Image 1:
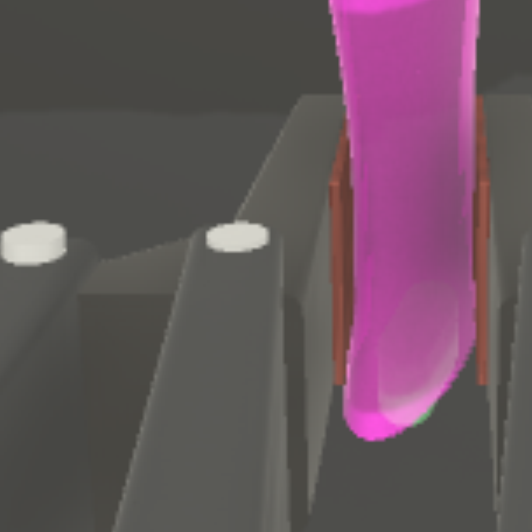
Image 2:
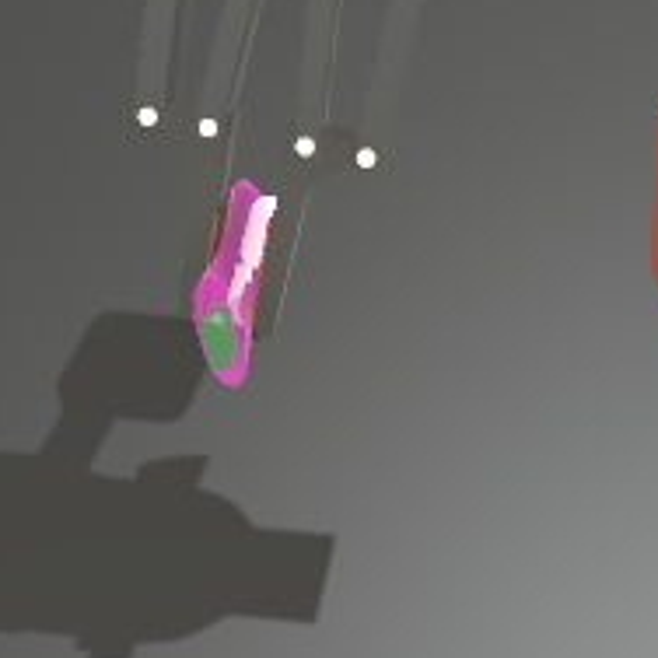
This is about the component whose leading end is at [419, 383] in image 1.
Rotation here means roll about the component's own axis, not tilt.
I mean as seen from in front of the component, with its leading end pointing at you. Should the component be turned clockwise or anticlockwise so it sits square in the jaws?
Clockwise
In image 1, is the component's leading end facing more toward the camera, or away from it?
Away
